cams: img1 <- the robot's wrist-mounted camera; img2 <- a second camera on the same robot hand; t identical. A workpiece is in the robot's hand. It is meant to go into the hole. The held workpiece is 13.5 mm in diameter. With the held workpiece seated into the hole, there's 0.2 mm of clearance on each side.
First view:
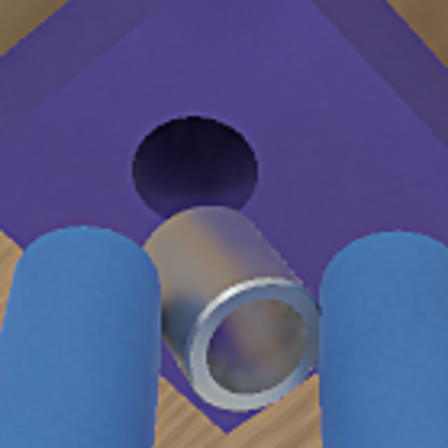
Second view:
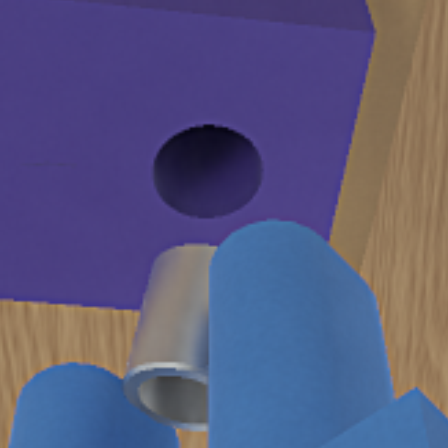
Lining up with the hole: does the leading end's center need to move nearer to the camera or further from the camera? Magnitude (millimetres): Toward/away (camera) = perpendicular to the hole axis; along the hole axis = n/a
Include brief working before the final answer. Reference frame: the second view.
The second view: leading end at [210, 281], hole at [207, 172]
The first view: leading end at [200, 268], hole at [195, 172]
Let g be the gap along the axis, d the offset away from the second view's camera, and s the offset to the right in the second view
s ≈ -0.5 mm
In the second view it looks 12.1 mm out along the axis: 0.55 g + 0.84 d = 12.1
In the first view it looks 9.3 mm out along the axis: 0.51 g - 0.71 d - 0.48 s = 9.3
Solving: g = 19.8 mm, d = 1.5 mm
Answer: 1.5 mm nearer
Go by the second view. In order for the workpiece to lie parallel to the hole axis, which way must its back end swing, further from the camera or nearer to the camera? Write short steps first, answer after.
If it were straight, the workpiece would be seen about 38° from end-on
It's seen about 56° from end-on
Its back end leans 56 - 38 = 18° further from the camera, so its leading end points nearer to the camera
Answer: Nearer
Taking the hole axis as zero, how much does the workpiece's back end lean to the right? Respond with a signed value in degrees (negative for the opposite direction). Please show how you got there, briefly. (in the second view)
Leading end at [210, 281]
10 mm back along its center line: [193, 357]
If it were straight, that would be at [214, 339]
The difference has a component of 22.2 px to the left
At about 9.39 px/mm, that's 22.2 / 9.39 = 2.4 mm
Its back end leans asin(2.4 / 10) = 14° that way, so its leading end points to the right
Answer: -14
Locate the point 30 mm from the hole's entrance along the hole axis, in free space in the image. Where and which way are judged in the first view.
[183, 337]
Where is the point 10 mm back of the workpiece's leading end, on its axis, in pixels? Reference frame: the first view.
[236, 318]
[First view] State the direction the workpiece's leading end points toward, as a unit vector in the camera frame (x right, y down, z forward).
[-0.36, -0.36, 0.86]
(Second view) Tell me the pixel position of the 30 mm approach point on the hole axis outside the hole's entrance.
[217, 329]
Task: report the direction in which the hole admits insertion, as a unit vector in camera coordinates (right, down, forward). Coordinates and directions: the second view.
[-0.03, -0.54, 0.84]
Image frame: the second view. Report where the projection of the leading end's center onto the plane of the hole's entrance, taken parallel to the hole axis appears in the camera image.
[204, 182]
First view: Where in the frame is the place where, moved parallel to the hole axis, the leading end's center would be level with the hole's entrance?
[206, 165]
